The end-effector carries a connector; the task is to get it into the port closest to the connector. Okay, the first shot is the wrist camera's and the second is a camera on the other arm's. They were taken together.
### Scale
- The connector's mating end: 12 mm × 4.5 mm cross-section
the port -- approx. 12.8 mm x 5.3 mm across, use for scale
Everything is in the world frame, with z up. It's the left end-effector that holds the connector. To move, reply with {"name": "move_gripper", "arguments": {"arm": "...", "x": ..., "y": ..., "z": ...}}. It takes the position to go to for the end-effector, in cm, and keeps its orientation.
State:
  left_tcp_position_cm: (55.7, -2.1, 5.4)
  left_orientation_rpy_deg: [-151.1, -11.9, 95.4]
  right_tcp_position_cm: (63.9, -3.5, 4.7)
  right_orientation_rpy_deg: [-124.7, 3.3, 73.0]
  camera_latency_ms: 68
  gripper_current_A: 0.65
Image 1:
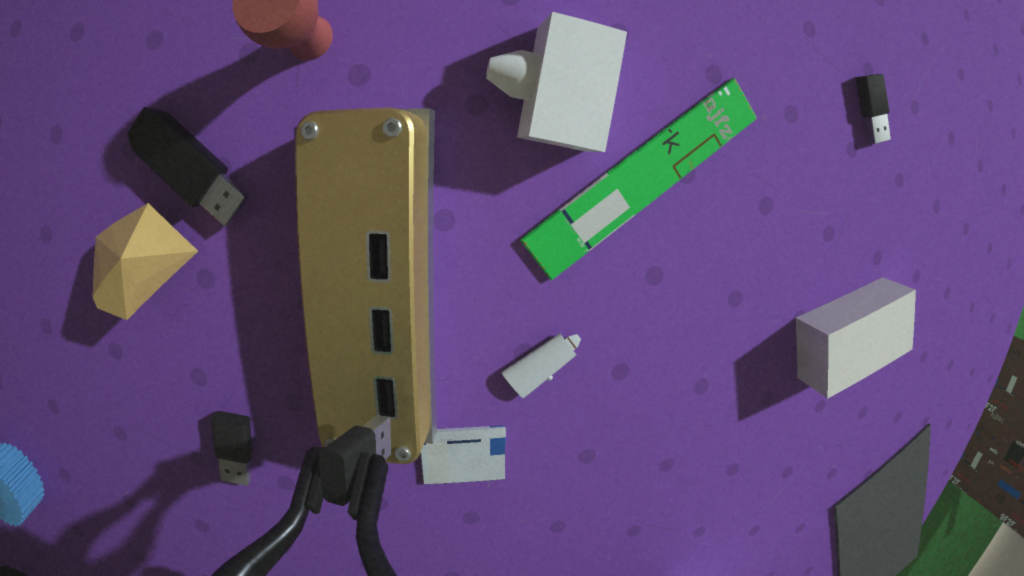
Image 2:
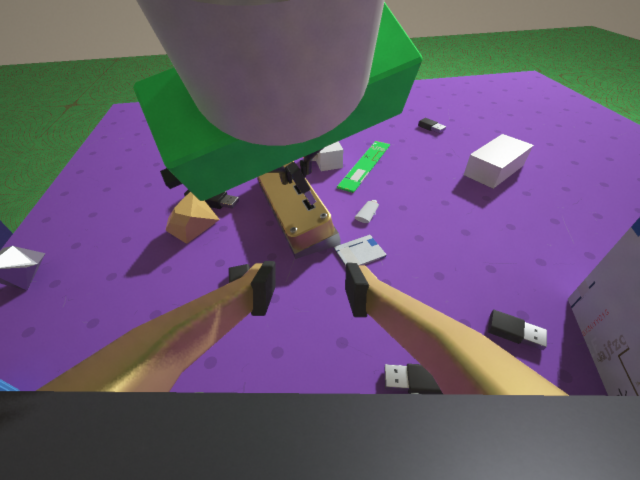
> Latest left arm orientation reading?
[-151.1, -11.9, 95.4]
